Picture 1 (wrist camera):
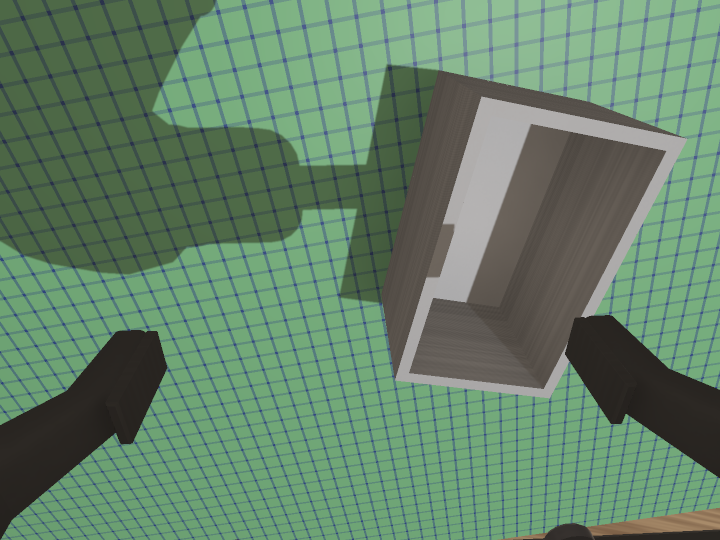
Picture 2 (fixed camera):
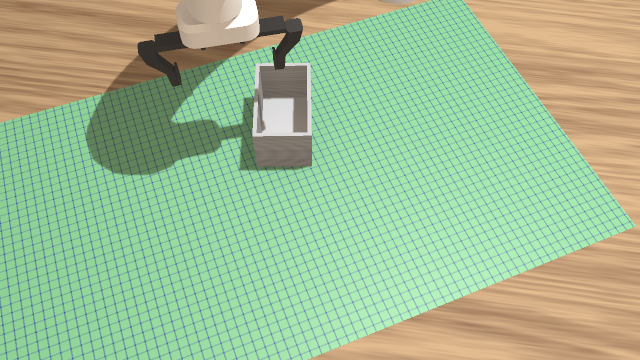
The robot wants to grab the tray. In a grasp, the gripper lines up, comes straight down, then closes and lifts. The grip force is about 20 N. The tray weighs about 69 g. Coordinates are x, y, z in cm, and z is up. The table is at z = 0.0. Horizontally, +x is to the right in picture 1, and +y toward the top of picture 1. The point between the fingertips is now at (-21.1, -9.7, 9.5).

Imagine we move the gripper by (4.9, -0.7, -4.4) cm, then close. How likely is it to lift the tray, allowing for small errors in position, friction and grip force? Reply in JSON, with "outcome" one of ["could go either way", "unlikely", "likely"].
{"outcome": "likely"}

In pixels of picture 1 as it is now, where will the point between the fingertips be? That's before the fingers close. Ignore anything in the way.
(515, 267)

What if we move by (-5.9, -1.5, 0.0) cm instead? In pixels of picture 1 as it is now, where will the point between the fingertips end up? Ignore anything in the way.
(110, 401)

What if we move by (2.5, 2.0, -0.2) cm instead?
(493, 254)
